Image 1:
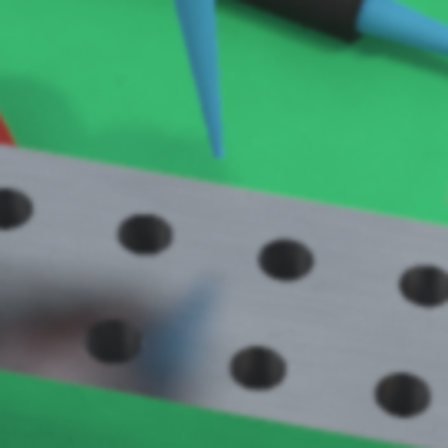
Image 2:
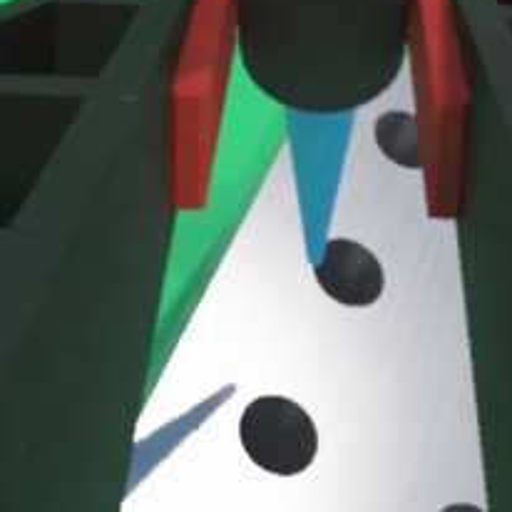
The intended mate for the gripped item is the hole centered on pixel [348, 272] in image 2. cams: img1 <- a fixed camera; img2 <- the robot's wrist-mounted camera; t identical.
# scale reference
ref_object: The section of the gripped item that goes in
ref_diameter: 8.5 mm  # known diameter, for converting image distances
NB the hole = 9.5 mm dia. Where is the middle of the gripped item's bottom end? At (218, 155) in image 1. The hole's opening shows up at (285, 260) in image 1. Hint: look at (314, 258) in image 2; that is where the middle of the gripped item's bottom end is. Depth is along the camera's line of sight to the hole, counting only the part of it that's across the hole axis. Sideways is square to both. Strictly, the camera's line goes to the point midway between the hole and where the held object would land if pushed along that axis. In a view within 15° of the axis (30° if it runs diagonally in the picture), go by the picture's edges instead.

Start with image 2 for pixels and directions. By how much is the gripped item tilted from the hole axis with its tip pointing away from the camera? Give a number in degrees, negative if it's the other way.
16

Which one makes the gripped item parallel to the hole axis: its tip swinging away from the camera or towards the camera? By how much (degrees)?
towards, 16°

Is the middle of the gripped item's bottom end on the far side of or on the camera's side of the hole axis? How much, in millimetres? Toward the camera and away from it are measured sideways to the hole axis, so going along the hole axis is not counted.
camera's side, 14 mm

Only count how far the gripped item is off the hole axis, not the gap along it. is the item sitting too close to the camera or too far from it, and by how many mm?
too close to the camera, 14 mm

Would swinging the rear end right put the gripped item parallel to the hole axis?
yes

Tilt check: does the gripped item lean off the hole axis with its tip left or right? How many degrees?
right, 14°
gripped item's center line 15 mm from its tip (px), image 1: (205, 75)
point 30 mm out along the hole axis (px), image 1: (295, 136)
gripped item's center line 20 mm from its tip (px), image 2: (318, 165)
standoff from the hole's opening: 16 mm
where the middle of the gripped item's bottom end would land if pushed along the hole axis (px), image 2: (265, 331)
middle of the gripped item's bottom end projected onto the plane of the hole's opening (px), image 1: (214, 219)
